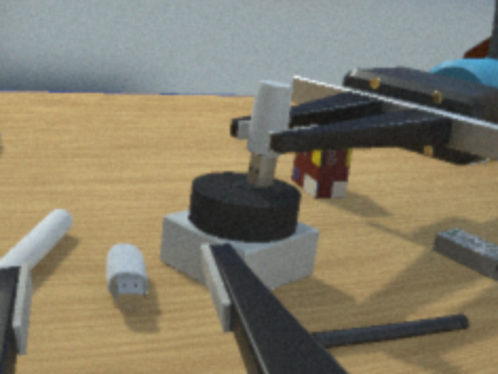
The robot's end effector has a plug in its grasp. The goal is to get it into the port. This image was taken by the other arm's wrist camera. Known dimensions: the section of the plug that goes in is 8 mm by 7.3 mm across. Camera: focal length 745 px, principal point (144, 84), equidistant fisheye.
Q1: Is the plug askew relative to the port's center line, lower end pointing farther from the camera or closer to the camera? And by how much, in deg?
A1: closer, 1°

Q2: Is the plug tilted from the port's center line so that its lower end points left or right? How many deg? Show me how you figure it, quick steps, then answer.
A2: Lower end at (258, 183)
30 mm back along its center line: (271, 104)
If it were straight, that would be at (267, 104)
The difference has a component of 4.4 px right
At about 2.78 px/mm, that's 4.4 / 2.78 = 1.6 mm
Its back end leans asin(1.6 / 30) = 3° that way, so its lower end points left
Final answer: left, 3°

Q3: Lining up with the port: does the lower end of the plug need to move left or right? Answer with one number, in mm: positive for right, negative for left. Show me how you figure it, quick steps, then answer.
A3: Lower end at (258, 183), port at (243, 185)
Gap along the axis ≈ 1.8 mm
Pushed straight in, it lands at (257, 188)
Its miss has a component of 13.8 px right
Scale that way ≈ 2.7 px/mm
Offset = 13.8 / 2.7 = 5.1 mm
Final answer: -5.1
